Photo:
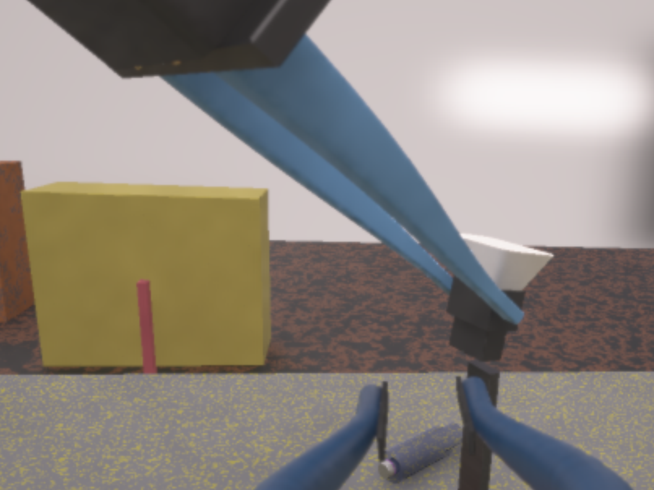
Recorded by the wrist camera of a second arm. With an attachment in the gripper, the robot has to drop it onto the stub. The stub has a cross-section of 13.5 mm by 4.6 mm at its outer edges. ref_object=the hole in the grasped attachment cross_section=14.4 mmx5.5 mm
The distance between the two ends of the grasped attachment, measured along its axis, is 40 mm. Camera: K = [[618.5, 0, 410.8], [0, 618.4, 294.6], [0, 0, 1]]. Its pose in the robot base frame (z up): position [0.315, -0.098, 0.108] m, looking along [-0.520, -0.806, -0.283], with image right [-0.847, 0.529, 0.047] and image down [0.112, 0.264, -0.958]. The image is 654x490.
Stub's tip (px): (483, 366)
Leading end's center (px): (473, 352)
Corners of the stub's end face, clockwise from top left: (467, 361), (477, 359), (500, 372), (490, 374)
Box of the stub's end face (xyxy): [467, 359, 500, 374]
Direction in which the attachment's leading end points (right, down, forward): [-0.19, 0.97, 0.18]
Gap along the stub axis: 5.4 mm
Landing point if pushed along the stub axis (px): (472, 366)

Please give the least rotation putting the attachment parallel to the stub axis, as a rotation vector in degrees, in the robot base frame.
[0, 10, 0]

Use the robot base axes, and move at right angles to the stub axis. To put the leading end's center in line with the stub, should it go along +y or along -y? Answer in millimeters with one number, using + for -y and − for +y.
-1.6

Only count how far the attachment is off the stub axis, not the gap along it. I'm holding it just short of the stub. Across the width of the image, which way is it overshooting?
To the left.

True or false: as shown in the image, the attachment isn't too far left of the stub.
False

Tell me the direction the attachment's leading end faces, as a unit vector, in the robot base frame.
[0.17, 0.01, -0.99]

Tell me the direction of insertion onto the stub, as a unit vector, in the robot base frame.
[0.00, 0.00, -1.00]

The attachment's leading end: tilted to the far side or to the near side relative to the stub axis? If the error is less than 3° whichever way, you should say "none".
Near side

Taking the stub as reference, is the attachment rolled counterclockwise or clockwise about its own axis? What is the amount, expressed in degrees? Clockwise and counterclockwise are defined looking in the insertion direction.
Counterclockwise, 3°

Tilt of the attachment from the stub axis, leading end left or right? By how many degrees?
Left, 7°

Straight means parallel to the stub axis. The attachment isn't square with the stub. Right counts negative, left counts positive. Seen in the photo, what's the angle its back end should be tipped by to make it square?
7°
